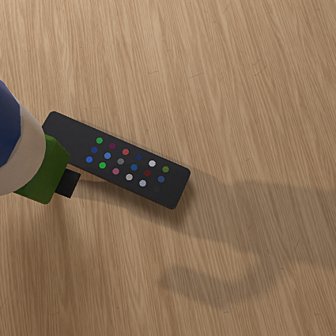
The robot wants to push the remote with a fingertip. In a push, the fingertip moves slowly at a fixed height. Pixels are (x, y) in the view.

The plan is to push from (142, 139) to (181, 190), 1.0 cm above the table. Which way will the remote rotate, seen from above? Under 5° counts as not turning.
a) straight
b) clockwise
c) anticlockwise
b

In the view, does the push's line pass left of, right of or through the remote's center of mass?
Right of it

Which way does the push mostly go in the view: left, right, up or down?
down
